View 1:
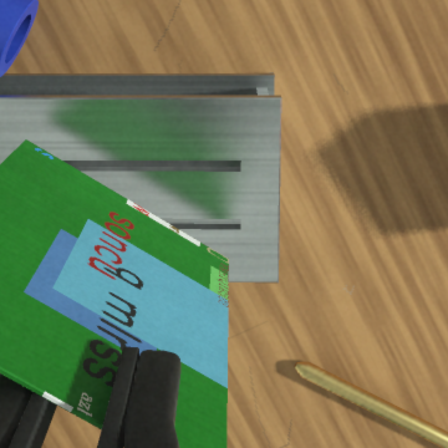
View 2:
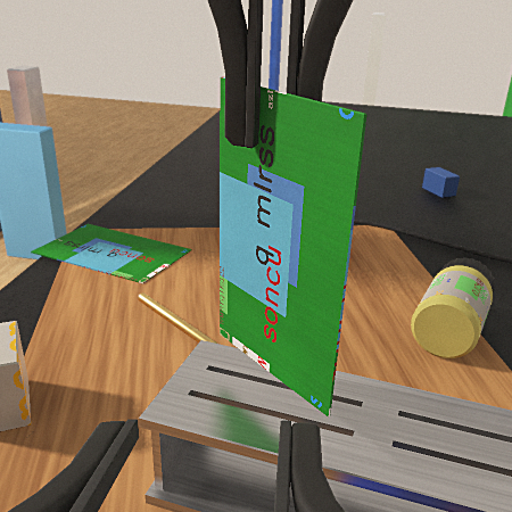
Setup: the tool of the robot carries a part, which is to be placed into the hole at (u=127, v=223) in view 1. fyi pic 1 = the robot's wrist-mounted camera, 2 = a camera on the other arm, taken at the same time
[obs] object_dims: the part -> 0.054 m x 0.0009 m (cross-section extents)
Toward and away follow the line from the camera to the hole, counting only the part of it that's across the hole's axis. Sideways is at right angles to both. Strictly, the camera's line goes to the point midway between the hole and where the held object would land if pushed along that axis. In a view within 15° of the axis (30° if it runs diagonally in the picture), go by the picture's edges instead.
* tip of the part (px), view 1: x=127, y=201
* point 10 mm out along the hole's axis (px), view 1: x=122, y=237
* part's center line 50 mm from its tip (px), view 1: x=93, y=288
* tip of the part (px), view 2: x=269, y=371
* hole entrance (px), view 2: x=282, y=385
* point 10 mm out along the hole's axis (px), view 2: x=283, y=361
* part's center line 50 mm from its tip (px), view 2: x=277, y=226
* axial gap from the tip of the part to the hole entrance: 12.0 mm
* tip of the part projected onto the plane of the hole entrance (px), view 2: x=268, y=401
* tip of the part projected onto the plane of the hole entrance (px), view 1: x=133, y=186
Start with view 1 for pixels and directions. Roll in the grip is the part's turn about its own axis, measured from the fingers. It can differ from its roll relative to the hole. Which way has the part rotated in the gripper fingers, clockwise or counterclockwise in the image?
Clockwise
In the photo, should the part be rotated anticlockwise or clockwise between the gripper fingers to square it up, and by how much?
It should be rotated 32° anticlockwise between the fingers.
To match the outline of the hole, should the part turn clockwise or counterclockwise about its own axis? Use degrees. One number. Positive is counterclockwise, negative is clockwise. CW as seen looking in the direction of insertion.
+32
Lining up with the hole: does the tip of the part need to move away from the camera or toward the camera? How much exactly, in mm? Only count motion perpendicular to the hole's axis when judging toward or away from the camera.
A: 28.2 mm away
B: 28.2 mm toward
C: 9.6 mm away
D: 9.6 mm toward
C
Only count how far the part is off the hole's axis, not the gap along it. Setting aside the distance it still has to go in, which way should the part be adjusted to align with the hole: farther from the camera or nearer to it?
Farther
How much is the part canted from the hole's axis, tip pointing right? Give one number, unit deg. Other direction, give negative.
0
